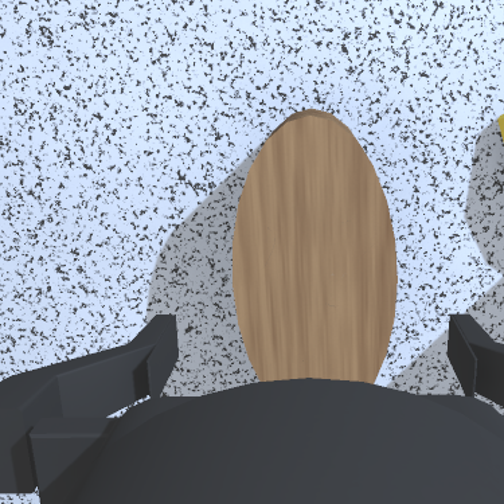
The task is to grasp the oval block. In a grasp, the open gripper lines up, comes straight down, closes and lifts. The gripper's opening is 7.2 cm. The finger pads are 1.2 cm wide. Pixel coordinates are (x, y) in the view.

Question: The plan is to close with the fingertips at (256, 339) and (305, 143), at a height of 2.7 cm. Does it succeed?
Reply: No
